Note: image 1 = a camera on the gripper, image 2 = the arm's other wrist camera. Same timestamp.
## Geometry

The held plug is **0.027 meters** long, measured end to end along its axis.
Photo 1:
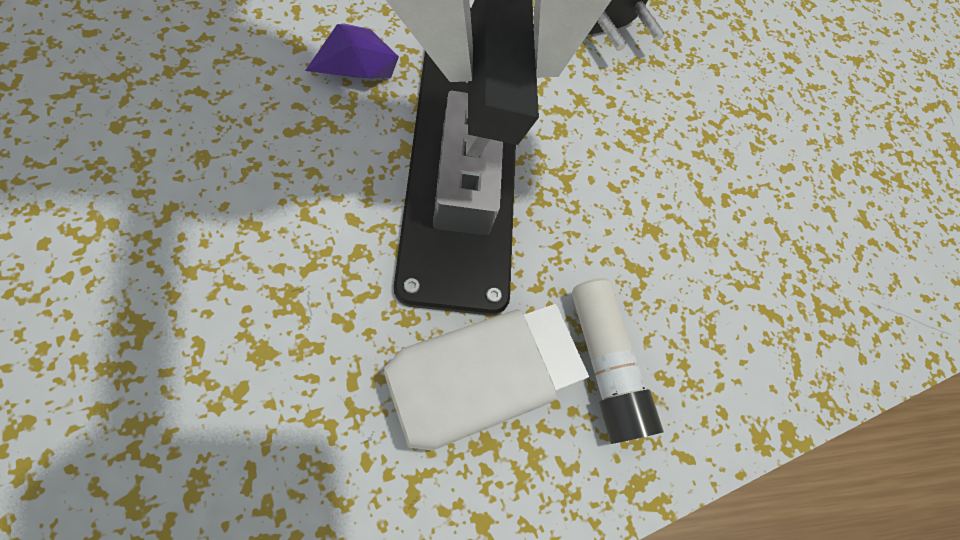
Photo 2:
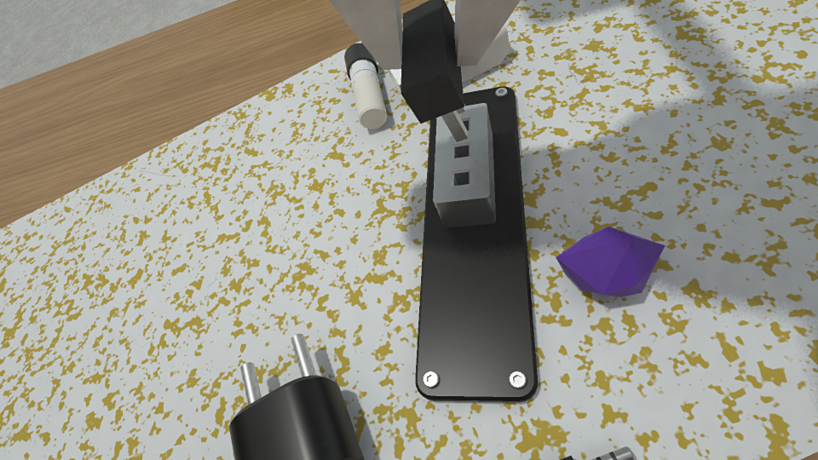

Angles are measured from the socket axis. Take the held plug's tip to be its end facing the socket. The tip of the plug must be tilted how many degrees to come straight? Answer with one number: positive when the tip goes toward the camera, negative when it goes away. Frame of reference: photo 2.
-4.0°

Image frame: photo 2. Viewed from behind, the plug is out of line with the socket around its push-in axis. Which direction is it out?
Counterclockwise

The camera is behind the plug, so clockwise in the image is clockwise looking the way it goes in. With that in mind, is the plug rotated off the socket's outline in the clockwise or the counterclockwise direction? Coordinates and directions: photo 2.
It's rotated off in the counterclockwise direction.

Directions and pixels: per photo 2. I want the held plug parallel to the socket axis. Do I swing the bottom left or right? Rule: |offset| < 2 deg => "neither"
left

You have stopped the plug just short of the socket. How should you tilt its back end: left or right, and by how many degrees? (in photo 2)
Right, 10.5°
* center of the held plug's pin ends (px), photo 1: [471, 113]
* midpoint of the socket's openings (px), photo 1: [472, 148]
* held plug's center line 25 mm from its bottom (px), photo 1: [506, 52]
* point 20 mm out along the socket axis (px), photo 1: [483, 105]
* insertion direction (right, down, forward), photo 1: [-0.16, 0.38, 0.91]
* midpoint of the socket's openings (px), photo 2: [461, 150]
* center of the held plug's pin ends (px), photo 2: [459, 109]
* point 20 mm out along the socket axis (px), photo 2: [449, 109]
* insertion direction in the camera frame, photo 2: [0.28, 0.50, 0.82]
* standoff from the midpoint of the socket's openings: 1.76 cm
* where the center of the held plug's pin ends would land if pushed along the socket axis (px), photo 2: [469, 145]
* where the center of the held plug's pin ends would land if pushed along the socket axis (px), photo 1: [463, 150]
